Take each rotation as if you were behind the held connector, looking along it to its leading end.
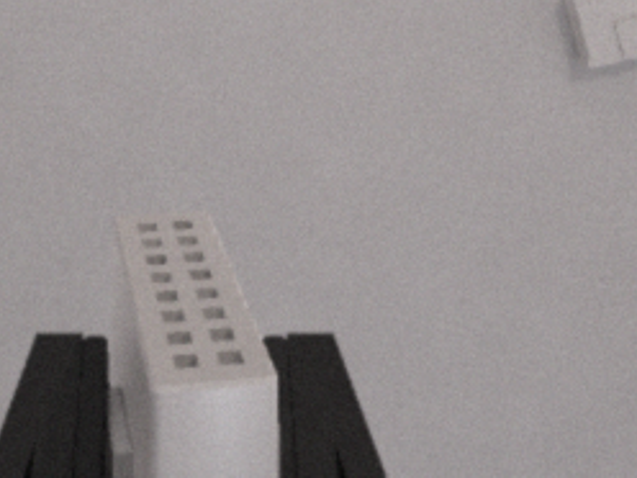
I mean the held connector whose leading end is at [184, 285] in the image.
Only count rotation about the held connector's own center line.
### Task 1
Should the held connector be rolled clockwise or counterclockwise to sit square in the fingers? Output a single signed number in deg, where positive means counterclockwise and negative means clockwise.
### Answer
9
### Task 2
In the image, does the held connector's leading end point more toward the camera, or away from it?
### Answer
Toward
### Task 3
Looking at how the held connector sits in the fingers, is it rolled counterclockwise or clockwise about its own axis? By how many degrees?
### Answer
Clockwise, 9°
